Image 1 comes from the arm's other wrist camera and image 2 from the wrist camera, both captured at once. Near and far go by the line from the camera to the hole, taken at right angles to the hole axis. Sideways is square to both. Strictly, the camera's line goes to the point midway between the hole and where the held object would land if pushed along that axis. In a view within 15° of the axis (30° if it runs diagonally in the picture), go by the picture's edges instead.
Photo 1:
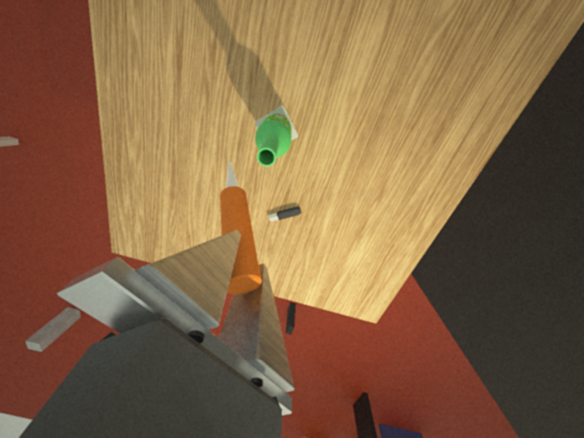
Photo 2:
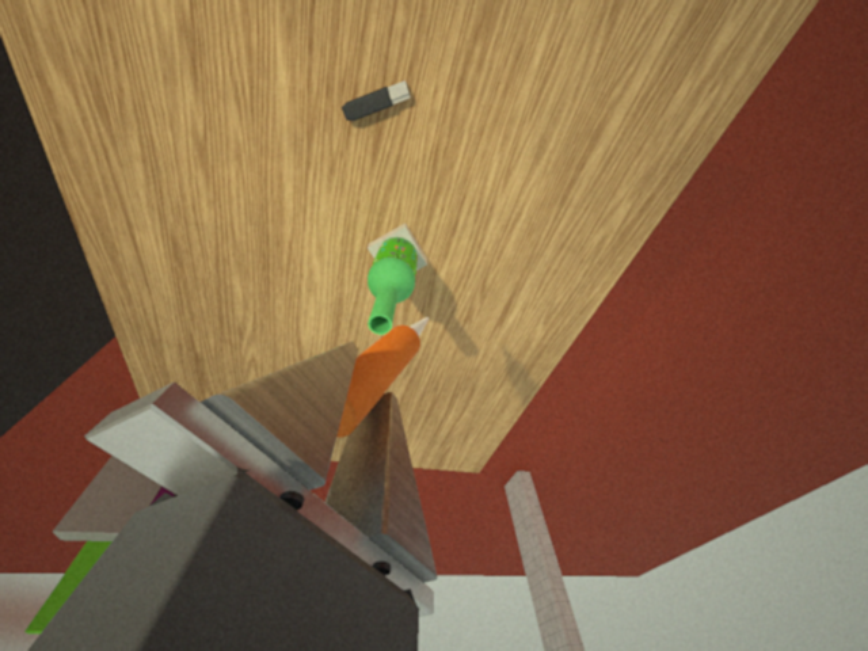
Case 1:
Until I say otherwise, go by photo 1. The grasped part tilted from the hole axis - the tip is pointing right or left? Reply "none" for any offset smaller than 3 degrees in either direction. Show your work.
Tip at (229, 163)
50 mm back along its center line: (233, 200)
If it were straight, that would be at (210, 186)
The difference has a component of 26.8 px right
At about 1.51 px/mm, that's 26.8 / 1.51 = 17.7 mm
Its tail end leans asin(17.7 / 50) = 21° that way, so its tip points left
Answer: Left
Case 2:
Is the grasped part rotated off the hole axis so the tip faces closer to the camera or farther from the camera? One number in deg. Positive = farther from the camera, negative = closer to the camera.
-3
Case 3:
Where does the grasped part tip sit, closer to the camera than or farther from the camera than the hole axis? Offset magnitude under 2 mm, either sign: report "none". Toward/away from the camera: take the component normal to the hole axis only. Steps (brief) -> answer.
Photo 1: tip at (229, 163), hole at (266, 157)
Photo 2: tip at (427, 318), hole at (379, 324)
Let g be the gap along the axis, d the offset away from photo 1's camera, and s the offset to the right in photo 1
s ≈ -23.6 mm
In photo 1 it looks 17.0 mm out along the axis: 0.3 g + 0.93 d + 0.19 s = 17.0
In photo 2 it looks -11.8 mm out along the axis: 0.55 g - 0.8 d - 0.26 s = -11.8
Solving: g = 0.7 mm, d = 22.9 mm
Answer: Farther
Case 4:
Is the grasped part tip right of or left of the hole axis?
Left
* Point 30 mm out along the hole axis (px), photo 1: (262, 169)
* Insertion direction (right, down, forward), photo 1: [0.01, -0.51, 0.86]
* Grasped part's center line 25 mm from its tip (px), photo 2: (415, 329)
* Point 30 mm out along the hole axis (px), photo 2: (372, 351)
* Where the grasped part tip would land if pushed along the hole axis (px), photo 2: (427, 318)
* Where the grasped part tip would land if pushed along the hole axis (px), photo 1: (229, 163)
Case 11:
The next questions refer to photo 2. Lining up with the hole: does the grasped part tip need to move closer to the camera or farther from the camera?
Farther
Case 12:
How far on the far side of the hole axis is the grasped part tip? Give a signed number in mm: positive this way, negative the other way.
-10.5
